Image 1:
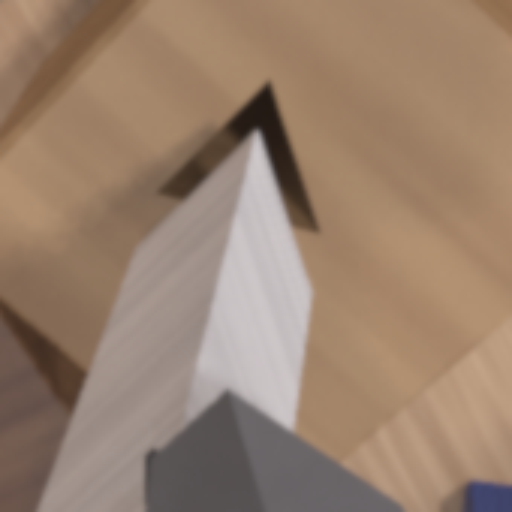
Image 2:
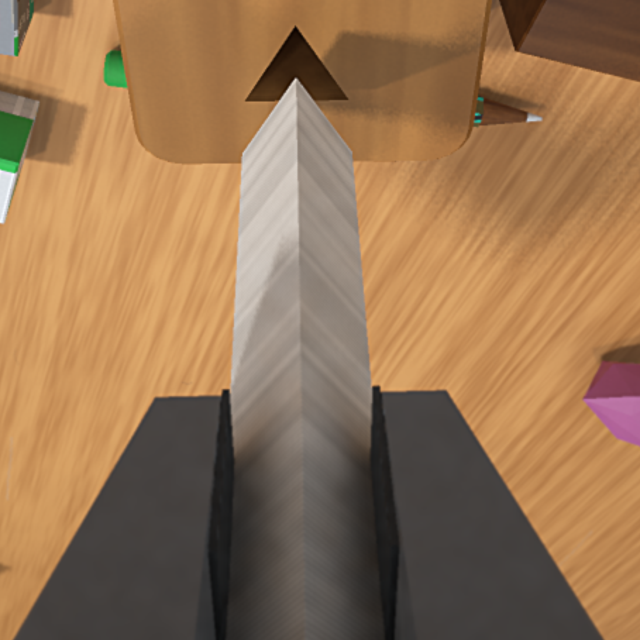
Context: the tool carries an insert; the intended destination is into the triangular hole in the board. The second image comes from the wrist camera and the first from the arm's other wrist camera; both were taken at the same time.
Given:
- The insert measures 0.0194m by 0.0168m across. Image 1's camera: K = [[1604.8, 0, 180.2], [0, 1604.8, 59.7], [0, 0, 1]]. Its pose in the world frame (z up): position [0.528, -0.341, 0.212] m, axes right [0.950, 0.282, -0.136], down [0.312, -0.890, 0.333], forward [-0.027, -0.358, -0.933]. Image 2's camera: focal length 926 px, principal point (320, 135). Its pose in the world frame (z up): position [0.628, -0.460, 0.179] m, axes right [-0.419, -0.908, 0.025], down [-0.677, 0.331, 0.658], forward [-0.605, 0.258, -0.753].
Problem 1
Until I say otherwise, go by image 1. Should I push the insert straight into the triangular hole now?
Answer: Yes. It's lined up and straight, so push it straight in.
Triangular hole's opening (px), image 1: (248, 169)
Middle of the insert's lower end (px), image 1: (234, 224)
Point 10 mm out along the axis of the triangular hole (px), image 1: (239, 206)
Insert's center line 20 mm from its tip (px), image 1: (211, 315)
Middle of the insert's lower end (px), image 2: (296, 129)
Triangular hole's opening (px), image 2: (296, 76)
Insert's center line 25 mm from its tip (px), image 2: (298, 236)
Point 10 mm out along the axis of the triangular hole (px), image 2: (296, 111)
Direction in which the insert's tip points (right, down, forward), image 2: [-0.03, -0.66, 0.75]
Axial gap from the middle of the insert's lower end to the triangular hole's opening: 14.7 mm
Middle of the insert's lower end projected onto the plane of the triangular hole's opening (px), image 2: (296, 76)
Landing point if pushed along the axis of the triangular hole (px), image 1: (247, 169)
